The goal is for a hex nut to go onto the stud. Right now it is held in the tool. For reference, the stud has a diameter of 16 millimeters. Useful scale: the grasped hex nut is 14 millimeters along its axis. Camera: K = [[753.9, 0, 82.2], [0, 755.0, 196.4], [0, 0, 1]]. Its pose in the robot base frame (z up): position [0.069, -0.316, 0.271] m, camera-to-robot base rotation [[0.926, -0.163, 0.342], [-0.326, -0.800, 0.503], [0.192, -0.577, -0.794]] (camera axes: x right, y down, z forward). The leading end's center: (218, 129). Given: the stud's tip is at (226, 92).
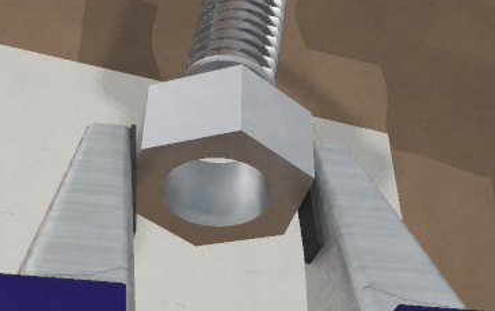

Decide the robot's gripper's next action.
Tilt the hex nut's tail end 6° left, pivoting on its leading end. Then push it straight on.
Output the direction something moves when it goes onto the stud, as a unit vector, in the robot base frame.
[0.55, 0.83, 0.04]
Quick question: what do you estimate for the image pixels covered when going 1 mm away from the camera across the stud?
4.2
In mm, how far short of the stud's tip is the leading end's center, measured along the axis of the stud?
8.7 mm
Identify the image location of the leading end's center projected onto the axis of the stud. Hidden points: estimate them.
(219, 129)
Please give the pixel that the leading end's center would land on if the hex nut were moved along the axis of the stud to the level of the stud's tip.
(226, 92)
